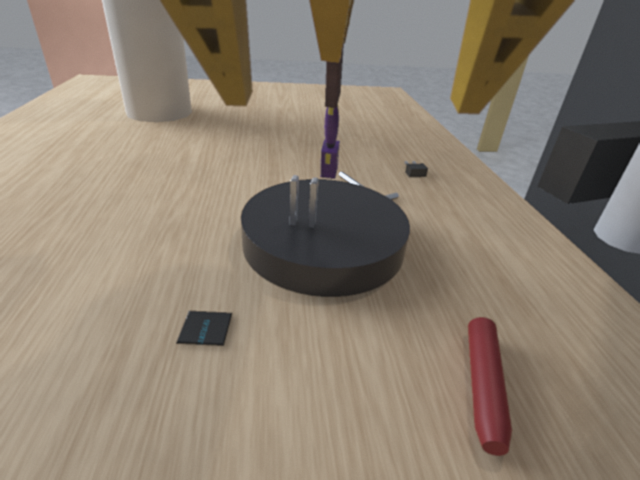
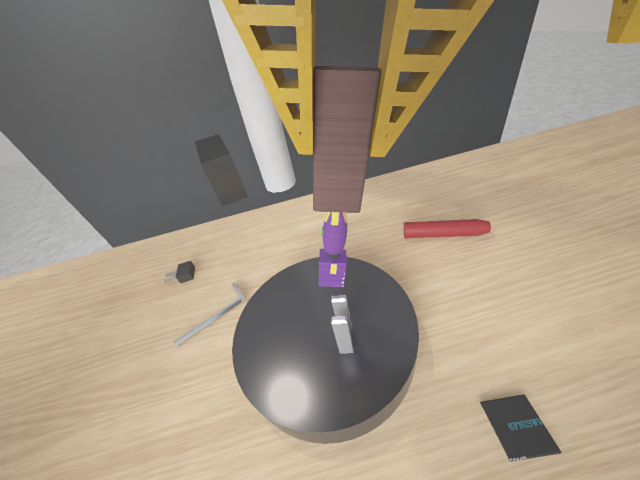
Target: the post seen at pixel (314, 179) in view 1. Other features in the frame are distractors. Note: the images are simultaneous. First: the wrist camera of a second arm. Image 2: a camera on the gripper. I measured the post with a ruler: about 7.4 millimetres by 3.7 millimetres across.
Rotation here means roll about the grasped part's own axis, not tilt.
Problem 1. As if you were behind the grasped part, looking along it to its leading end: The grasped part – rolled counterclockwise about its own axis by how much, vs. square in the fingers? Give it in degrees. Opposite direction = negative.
0.0
